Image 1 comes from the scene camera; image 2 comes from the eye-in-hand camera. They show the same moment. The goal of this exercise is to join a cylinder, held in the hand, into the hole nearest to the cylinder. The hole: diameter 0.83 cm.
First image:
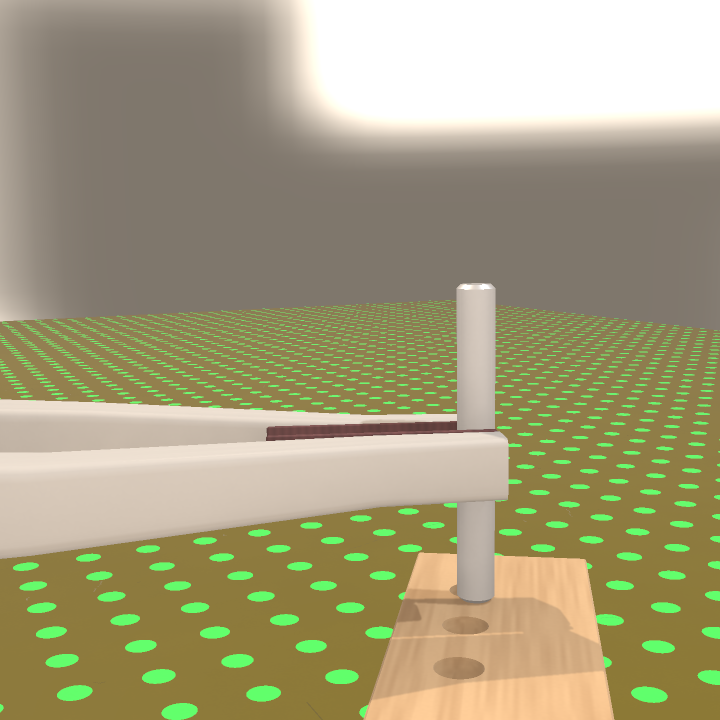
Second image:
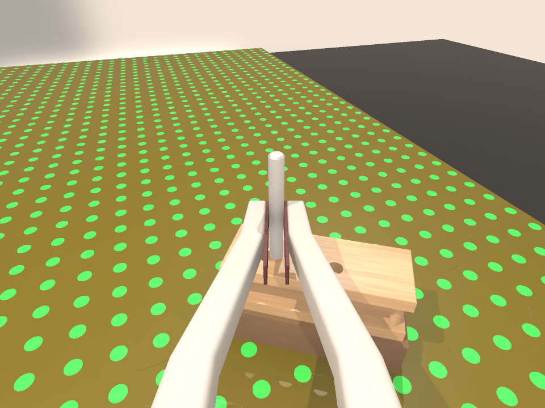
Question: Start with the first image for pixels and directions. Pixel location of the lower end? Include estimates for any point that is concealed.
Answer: (475, 598)

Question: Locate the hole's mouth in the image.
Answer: (470, 590)

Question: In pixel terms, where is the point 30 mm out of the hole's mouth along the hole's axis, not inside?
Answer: (470, 439)

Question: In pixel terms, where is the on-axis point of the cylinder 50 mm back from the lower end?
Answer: (476, 336)

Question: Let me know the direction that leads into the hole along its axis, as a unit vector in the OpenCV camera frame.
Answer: [0.01, 0.99, 0.13]

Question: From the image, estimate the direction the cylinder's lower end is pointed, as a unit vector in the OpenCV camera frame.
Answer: [0.01, 0.99, 0.13]

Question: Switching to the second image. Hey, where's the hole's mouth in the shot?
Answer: (267, 256)

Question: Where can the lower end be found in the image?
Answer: (276, 255)

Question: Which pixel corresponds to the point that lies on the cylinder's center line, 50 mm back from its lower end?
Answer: (276, 174)

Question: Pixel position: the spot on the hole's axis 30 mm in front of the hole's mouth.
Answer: (266, 210)

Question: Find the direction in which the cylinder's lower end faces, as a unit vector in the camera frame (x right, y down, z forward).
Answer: [0.00, 0.81, 0.58]

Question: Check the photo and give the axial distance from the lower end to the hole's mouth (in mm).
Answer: 0.2 mm

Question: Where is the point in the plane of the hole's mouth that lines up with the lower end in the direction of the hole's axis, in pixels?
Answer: (276, 256)

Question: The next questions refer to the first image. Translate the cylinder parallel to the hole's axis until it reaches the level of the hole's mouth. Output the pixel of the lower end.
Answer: (475, 598)

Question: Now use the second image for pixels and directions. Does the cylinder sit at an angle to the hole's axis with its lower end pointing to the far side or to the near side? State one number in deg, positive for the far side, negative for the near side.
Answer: 0

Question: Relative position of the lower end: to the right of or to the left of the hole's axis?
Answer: right

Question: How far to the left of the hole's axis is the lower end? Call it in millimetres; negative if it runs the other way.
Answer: -4.6

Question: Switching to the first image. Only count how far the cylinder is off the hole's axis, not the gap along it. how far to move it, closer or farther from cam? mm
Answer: farther, 4.5 mm

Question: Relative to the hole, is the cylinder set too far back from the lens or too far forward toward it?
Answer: Too far forward toward the lens, 4.5 mm.
